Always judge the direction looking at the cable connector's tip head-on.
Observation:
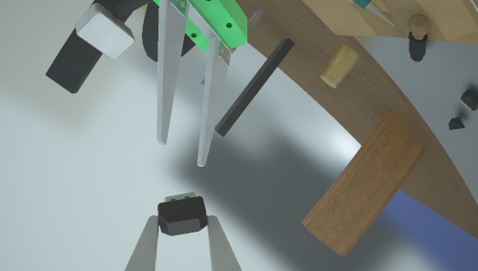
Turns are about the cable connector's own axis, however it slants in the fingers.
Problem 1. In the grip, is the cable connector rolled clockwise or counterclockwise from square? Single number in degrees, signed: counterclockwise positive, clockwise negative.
-9
